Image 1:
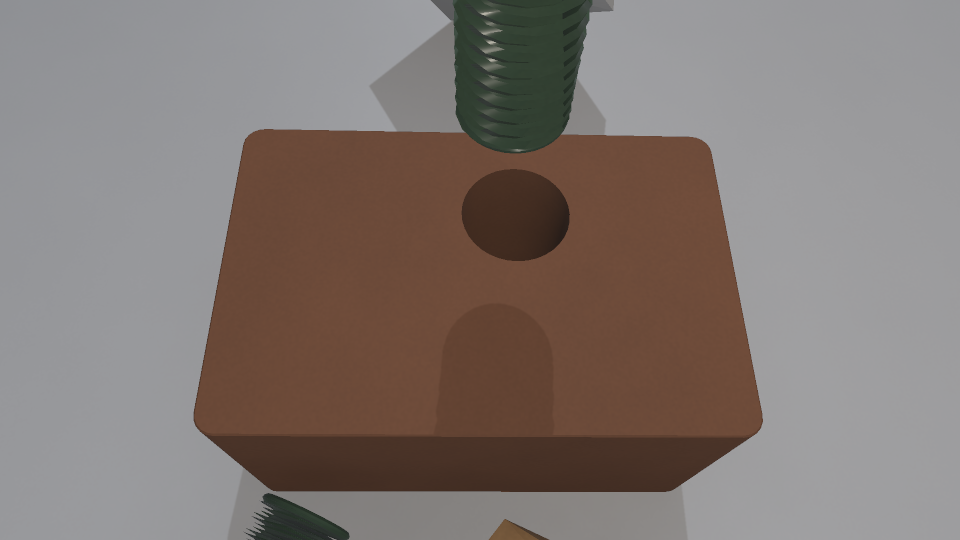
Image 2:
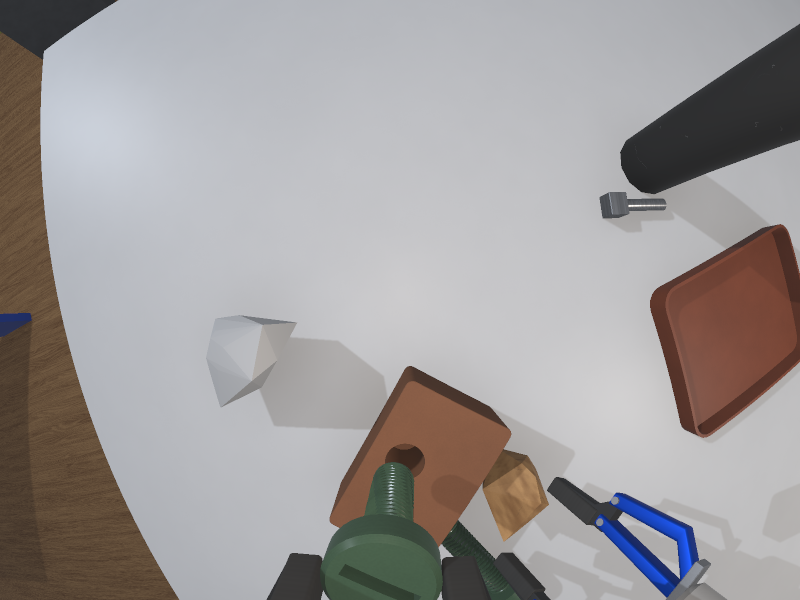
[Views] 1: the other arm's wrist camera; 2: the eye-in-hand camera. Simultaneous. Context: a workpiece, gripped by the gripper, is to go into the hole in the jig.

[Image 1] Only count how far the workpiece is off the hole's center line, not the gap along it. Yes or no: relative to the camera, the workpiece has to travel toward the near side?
Yes
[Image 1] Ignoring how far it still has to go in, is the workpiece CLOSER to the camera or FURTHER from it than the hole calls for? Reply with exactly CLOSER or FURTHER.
FURTHER
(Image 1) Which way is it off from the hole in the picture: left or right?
Left
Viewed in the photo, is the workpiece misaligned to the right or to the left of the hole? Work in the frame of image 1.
Left
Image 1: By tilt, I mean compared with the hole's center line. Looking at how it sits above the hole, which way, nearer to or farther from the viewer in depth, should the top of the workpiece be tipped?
Toward the viewer
